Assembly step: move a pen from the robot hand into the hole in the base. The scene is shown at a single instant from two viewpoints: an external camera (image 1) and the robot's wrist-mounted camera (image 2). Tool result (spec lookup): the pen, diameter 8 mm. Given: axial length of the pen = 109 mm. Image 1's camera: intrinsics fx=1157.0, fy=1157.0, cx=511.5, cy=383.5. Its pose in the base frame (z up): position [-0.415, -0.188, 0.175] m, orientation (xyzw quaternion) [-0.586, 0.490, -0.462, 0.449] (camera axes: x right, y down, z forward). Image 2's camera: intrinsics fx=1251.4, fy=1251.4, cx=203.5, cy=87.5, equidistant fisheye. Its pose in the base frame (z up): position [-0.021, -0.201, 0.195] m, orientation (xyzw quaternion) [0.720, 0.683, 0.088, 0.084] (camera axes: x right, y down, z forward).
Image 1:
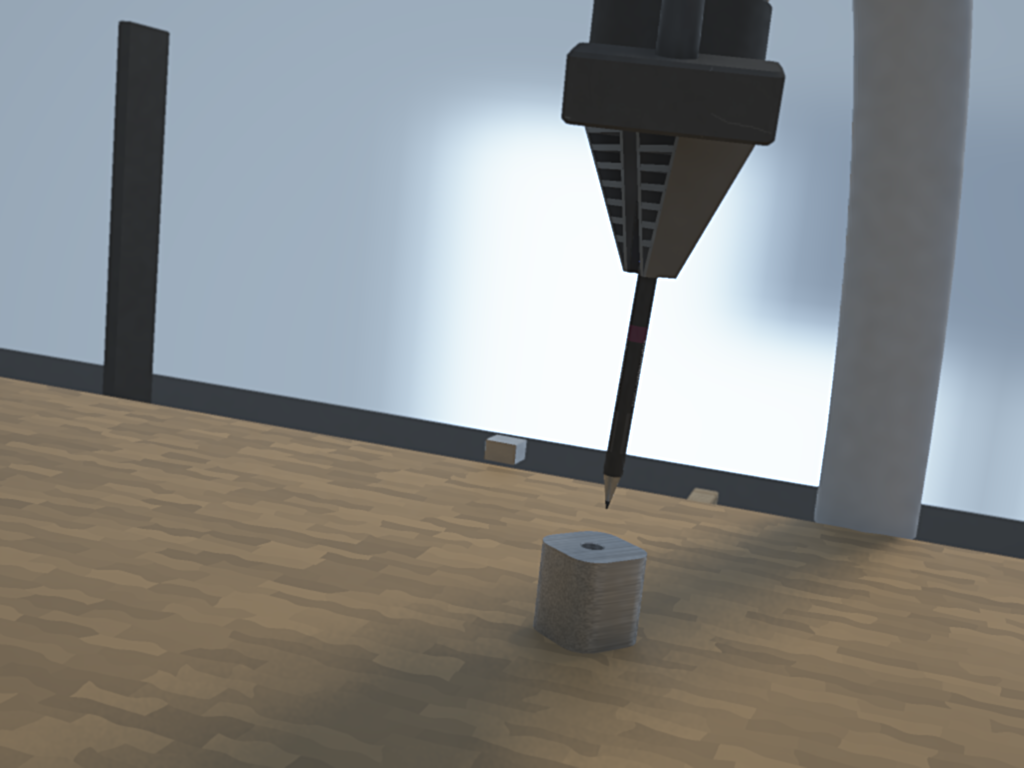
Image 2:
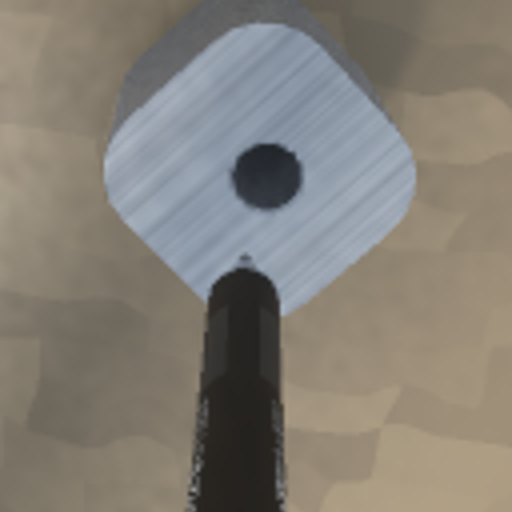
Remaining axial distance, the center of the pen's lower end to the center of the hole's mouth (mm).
14.4 mm

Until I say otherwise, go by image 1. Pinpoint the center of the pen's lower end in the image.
(606, 508)

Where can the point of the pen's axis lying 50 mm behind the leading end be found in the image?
(627, 388)

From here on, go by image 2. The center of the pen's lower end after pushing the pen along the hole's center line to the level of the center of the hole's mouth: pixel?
(240, 216)

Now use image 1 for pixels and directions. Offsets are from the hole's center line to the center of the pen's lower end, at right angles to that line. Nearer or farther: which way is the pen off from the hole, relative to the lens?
Farther

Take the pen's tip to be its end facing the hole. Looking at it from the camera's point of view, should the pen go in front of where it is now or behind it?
front

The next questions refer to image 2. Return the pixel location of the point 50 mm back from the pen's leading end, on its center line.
(238, 458)

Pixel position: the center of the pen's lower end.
(245, 256)

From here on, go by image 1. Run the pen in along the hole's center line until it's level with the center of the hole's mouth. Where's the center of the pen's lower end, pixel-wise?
(602, 543)

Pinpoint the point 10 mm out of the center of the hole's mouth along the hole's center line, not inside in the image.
(595, 521)

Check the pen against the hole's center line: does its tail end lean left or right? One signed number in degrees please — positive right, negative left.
3

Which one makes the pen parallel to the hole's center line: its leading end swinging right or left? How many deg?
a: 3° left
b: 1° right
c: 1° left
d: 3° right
d

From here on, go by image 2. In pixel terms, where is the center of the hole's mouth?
(267, 178)

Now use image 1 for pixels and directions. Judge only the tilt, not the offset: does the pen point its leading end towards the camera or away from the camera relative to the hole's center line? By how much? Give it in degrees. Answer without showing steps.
away, 1°

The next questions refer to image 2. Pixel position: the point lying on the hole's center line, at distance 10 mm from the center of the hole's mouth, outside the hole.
(272, 202)

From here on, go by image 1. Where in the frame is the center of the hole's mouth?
(592, 546)

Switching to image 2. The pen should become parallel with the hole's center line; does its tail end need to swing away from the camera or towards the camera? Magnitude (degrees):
away, 1°

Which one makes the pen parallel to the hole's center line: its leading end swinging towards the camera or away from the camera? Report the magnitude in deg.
towards, 1°
